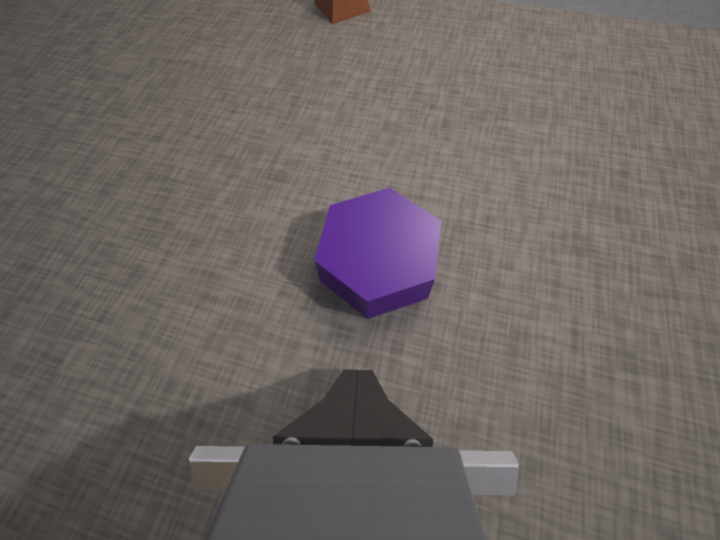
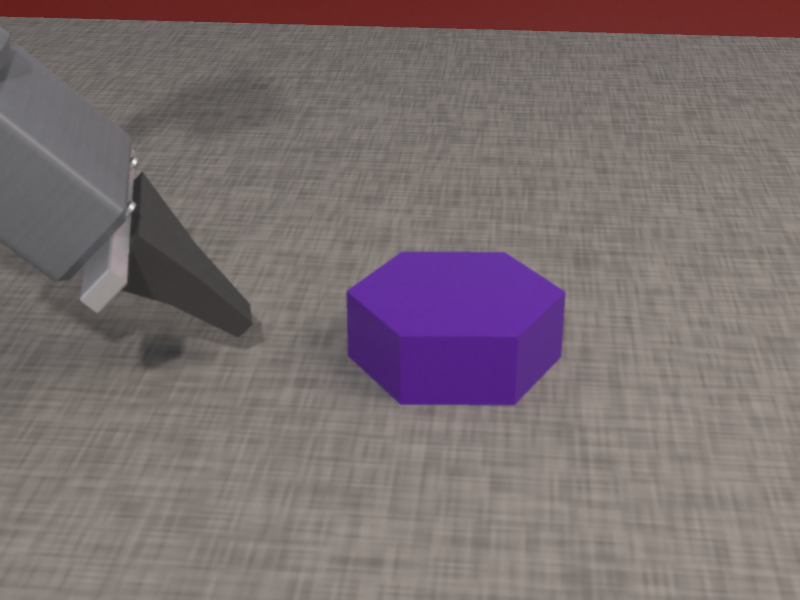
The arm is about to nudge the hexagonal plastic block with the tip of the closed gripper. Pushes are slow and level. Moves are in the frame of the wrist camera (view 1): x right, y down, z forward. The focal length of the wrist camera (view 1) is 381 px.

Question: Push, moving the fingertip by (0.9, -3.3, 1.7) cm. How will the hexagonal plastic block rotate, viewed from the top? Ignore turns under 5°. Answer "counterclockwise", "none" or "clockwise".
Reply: none

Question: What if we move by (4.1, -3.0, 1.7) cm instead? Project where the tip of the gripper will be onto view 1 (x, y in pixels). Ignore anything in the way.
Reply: (446, 300)
